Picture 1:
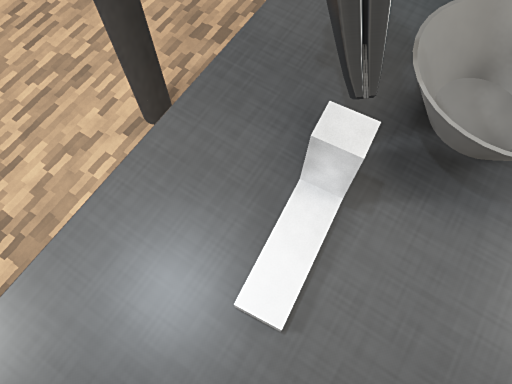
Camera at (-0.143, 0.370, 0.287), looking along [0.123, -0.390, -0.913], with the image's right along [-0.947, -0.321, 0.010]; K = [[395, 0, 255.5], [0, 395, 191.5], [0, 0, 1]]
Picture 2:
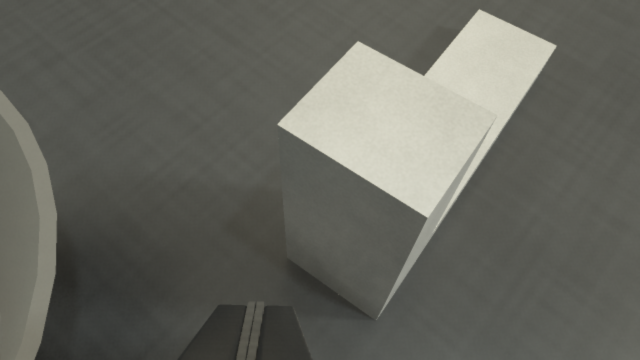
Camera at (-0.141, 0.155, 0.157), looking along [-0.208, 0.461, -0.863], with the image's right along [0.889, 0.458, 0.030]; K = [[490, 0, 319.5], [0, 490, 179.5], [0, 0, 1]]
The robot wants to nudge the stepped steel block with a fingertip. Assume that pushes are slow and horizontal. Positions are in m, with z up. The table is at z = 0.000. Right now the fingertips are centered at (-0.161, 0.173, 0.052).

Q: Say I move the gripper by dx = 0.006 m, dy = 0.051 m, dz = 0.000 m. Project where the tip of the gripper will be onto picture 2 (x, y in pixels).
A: (381, 159)

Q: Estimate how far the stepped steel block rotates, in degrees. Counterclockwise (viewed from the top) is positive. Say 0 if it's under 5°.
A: 0

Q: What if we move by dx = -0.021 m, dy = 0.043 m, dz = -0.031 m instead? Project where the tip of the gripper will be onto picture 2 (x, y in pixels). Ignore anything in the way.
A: (278, 198)

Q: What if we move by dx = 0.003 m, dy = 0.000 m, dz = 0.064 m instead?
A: (232, 181)
